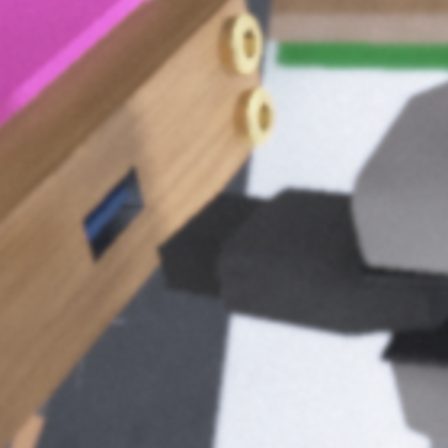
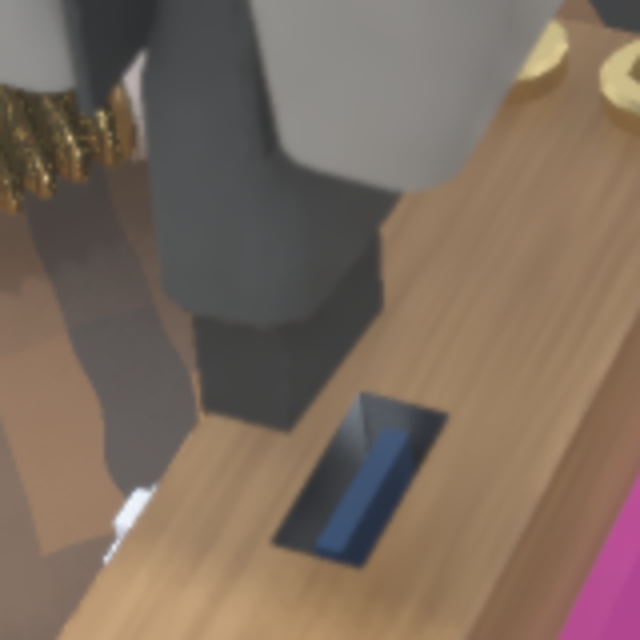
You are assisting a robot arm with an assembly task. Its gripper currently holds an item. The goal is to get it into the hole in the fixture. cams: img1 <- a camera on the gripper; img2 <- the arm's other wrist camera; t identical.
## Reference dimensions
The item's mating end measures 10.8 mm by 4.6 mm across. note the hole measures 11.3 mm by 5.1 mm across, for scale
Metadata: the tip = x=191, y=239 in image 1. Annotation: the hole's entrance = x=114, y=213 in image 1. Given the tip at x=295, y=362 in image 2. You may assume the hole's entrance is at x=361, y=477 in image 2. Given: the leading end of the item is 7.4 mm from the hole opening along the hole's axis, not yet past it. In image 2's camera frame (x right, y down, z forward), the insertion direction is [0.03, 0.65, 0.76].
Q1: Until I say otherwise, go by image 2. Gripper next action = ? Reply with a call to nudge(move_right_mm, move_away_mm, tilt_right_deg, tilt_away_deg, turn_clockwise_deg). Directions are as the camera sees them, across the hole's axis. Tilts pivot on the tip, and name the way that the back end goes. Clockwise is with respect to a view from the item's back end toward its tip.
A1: nudge(2.4, -1.2, -4, -7, 0)
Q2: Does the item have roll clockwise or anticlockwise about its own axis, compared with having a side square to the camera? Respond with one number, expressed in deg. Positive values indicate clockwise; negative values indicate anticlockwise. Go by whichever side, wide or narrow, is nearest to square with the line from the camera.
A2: +28
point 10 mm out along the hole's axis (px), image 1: x=210, y=217
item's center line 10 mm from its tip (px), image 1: x=289, y=253
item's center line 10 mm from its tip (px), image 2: x=282, y=186
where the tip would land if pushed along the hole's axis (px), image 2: x=311, y=467
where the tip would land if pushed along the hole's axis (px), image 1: x=121, y=235
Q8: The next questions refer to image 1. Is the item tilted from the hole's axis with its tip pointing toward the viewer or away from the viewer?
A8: away
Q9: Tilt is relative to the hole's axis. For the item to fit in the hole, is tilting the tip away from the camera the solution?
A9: No
